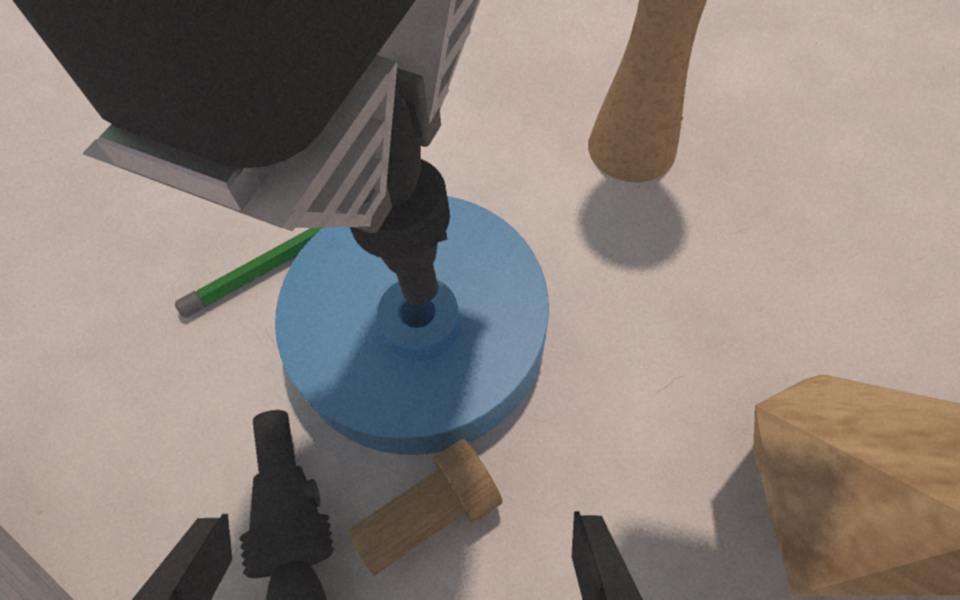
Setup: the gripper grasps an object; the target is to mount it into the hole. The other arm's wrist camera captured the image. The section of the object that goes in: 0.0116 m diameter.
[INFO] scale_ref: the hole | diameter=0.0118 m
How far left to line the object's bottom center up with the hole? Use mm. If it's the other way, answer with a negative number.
2.5
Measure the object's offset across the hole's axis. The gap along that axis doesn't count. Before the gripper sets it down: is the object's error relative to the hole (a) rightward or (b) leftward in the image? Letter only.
a
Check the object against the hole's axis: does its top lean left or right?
Left
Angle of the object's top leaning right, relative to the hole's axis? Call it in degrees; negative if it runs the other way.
-2
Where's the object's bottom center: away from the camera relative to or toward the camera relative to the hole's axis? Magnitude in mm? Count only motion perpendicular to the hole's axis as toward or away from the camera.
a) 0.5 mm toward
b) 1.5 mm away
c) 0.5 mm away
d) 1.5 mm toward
b
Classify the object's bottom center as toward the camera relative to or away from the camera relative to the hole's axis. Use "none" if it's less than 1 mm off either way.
Away
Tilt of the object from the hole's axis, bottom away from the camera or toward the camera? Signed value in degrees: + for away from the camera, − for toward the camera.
-3
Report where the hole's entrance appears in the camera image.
(417, 310)
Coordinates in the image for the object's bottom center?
(420, 289)
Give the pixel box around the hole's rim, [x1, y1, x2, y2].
[399, 295, 435, 326]
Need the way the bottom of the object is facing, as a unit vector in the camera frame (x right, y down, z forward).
[0.06, 0.51, 0.86]
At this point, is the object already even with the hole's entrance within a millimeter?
No
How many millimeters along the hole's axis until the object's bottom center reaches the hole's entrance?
11.0 mm
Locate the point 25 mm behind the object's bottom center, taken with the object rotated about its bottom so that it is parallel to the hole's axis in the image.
(410, 246)
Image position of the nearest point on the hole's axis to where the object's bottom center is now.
(413, 295)
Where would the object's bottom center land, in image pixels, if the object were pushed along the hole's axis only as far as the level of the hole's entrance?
(424, 305)
